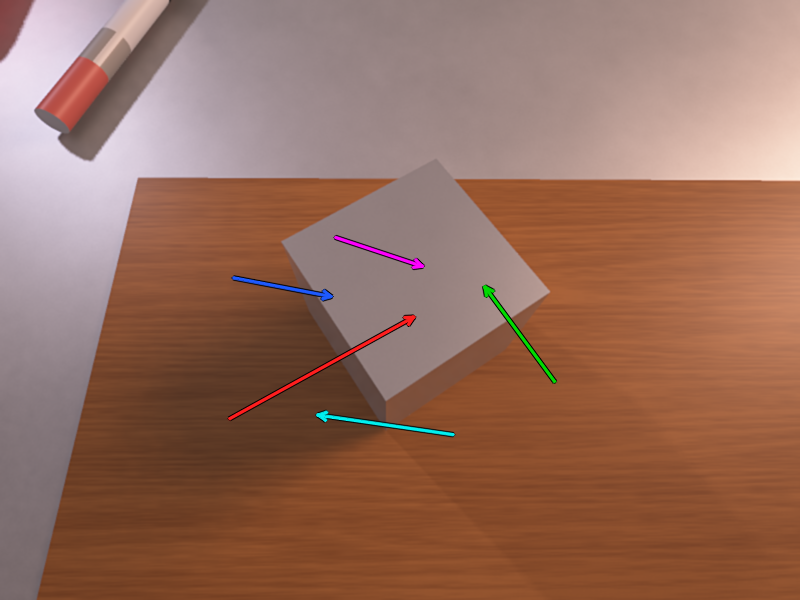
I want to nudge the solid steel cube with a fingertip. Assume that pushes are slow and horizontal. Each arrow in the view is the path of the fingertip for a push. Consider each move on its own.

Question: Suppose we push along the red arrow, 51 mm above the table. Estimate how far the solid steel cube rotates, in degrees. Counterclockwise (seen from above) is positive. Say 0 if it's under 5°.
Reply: 13

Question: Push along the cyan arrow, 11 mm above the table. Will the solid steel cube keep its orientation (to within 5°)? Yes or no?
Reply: No

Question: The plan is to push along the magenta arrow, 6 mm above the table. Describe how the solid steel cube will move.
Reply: It slides, and turns clockwise by about 30° (seen from above).
